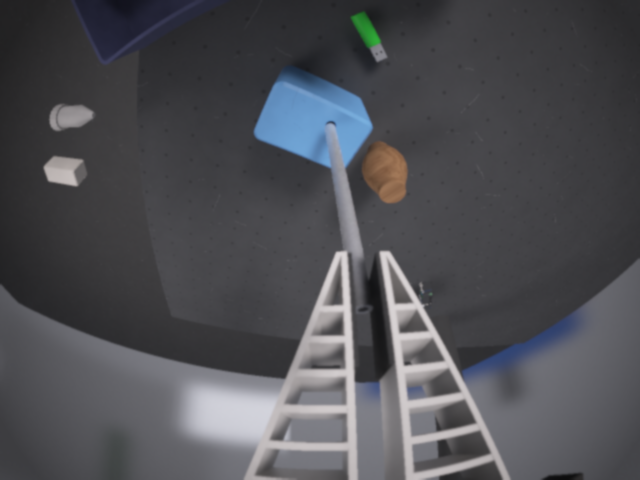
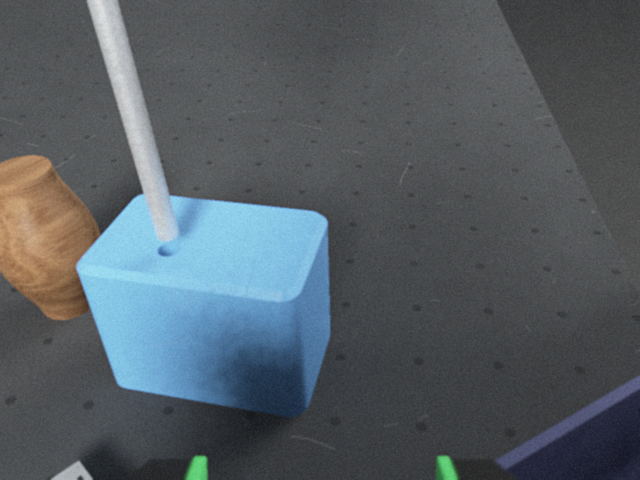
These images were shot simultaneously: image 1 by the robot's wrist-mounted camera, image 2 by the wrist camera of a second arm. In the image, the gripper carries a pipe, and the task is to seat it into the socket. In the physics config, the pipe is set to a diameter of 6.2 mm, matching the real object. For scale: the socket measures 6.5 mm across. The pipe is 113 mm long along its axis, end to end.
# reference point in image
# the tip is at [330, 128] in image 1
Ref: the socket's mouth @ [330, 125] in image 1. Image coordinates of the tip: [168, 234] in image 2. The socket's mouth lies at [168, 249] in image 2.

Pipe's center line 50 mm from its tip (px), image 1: [339, 177]
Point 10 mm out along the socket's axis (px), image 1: [331, 132]
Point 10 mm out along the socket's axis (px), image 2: [162, 220]
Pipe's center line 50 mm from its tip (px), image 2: [118, 58]
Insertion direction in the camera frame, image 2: [0.03, 0.80, 0.60]
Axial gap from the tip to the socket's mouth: 5.9 mm
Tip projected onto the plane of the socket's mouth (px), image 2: [171, 251]
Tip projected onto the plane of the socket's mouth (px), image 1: [329, 124]

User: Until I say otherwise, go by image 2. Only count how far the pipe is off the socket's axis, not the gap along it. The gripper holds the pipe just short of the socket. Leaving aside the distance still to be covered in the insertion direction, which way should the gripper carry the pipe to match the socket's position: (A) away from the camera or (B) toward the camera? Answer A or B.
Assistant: A

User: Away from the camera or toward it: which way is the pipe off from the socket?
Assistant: toward

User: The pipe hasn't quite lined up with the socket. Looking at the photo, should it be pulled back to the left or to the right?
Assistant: It should be pulled back to the left.

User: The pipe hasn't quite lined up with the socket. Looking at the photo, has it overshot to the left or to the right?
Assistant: It has overshot to the right.

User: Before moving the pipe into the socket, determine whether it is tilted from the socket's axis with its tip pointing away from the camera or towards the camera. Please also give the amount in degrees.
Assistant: Towards, 1°

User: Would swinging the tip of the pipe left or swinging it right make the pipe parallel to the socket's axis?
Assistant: Left

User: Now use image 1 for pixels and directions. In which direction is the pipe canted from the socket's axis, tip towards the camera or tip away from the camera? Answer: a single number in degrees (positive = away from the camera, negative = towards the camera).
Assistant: -1
